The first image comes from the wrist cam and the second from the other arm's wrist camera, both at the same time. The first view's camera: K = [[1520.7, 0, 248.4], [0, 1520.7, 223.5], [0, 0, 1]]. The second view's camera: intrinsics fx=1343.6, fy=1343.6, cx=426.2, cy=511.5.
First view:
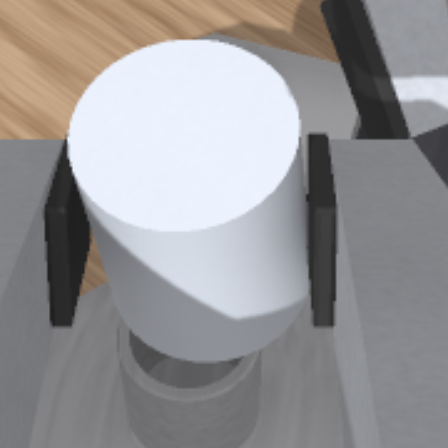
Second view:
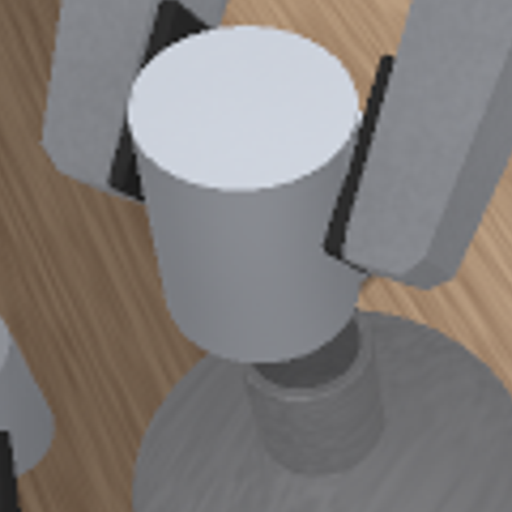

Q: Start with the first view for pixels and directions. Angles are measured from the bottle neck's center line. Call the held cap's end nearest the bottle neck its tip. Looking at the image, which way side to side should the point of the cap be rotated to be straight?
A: Left
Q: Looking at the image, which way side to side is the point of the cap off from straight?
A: Right
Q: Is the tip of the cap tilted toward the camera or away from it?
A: away
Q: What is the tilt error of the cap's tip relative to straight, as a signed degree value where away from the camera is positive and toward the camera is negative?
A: +1.8°
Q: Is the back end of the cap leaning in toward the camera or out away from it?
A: toward
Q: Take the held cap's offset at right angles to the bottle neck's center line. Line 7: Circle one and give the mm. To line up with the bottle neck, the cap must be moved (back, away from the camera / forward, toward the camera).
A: Forward, toward the camera, 1 mm
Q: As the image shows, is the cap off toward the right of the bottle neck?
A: Yes
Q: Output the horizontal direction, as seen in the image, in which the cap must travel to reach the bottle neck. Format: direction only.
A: left
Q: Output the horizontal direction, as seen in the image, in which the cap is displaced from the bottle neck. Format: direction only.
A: right
